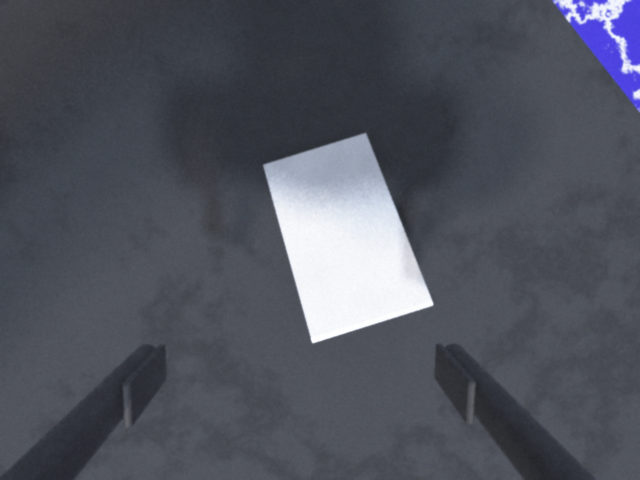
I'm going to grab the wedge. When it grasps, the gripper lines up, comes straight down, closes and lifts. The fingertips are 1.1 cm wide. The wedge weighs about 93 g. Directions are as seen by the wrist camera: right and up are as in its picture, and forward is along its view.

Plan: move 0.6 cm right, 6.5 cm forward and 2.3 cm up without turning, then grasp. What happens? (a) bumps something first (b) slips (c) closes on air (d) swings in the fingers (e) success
a

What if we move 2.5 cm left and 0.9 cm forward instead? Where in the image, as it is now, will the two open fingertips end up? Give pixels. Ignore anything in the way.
(100, 353) and (352, 352)

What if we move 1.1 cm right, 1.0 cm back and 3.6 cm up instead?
(194, 242) and (483, 244)

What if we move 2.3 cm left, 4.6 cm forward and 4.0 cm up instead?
(152, 232) and (349, 233)

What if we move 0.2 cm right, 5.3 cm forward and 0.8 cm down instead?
(217, 342) and (404, 341)

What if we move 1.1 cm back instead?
(150, 374) and (446, 372)

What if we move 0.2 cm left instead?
(159, 361) and (427, 360)

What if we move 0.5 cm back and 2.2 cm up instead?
(159, 291) and (439, 292)
